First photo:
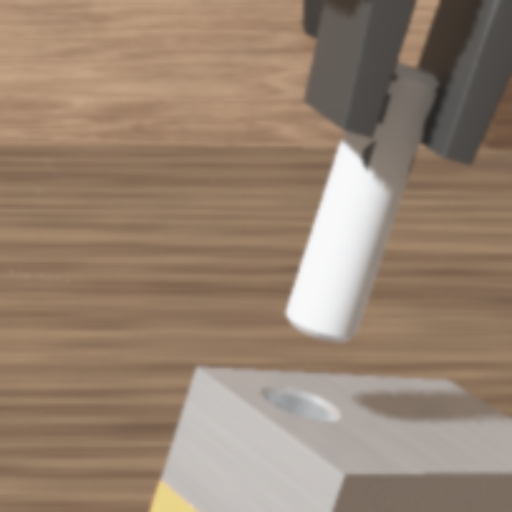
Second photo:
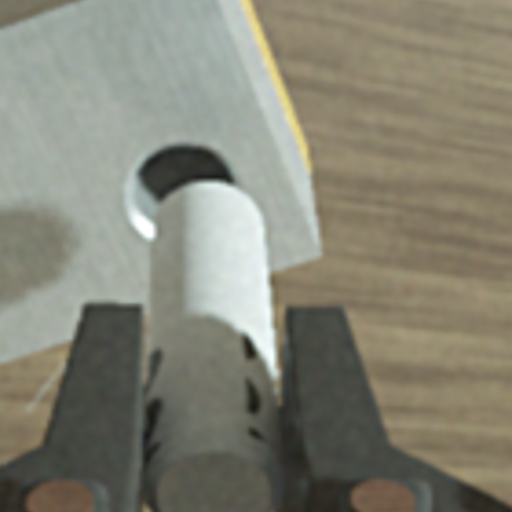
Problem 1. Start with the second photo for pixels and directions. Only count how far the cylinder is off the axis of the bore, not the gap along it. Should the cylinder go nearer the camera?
No
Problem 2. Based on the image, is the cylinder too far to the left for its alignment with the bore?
No
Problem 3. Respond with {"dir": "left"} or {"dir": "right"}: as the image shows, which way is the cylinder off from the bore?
{"dir": "right"}
